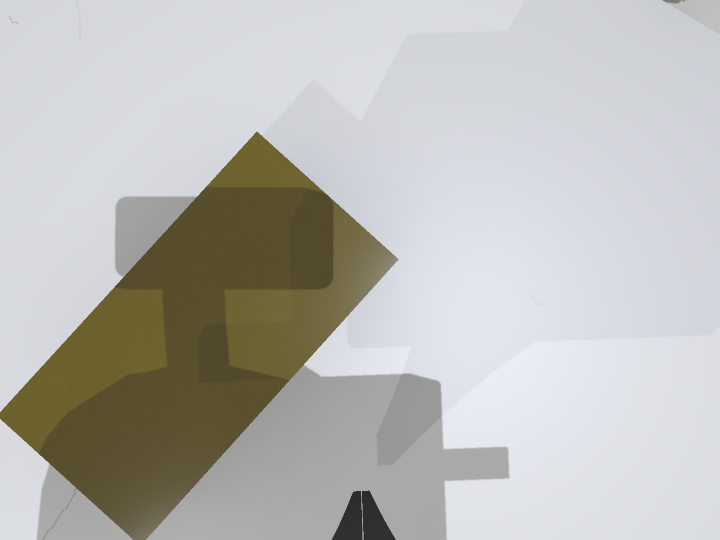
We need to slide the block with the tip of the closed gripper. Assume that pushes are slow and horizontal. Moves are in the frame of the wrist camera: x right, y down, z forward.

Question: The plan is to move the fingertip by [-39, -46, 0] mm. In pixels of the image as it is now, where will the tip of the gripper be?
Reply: [219, 337]

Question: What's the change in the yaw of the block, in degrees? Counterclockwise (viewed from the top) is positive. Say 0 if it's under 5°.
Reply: 0
